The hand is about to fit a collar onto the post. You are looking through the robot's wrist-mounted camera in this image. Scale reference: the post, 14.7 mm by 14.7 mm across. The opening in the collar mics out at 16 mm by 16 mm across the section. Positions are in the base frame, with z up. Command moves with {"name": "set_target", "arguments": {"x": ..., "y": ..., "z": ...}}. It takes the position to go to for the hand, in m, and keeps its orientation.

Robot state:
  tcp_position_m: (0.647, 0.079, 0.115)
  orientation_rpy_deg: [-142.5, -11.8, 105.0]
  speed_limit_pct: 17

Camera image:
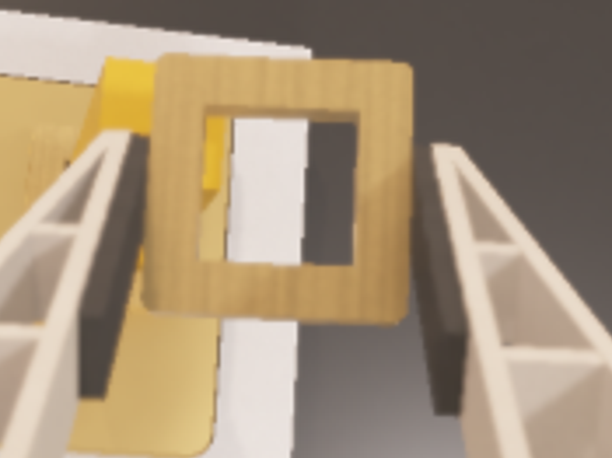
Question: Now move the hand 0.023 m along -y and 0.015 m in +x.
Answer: {"name": "set_target", "arguments": {"x": 0.662, "y": 0.056, "z": 0.115}}
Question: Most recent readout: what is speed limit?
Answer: 17%
